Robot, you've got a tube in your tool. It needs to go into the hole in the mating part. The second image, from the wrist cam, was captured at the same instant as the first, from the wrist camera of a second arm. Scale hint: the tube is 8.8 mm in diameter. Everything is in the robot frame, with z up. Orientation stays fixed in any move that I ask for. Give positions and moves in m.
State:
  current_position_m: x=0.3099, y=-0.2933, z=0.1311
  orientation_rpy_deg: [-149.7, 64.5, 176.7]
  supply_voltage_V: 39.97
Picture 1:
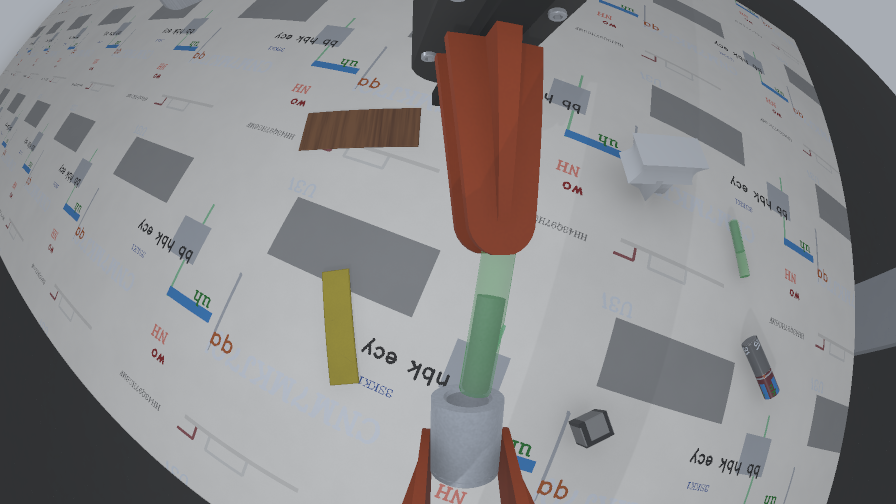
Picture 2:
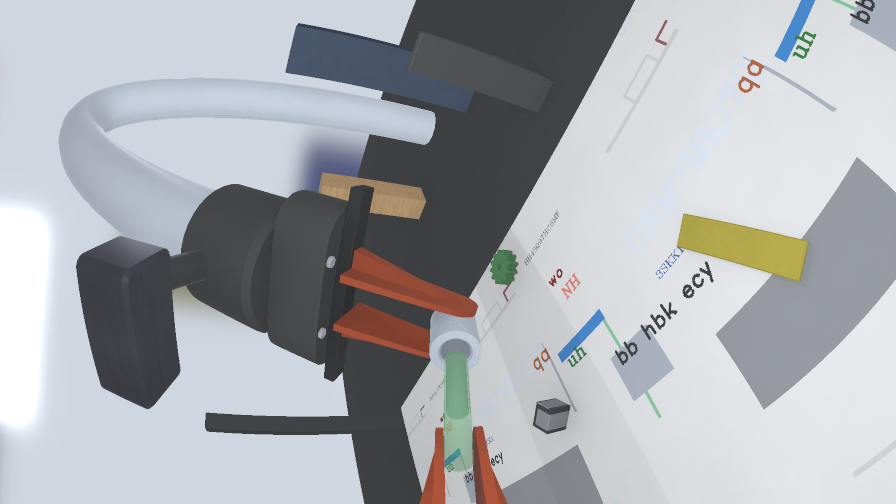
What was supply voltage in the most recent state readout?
39.97 V
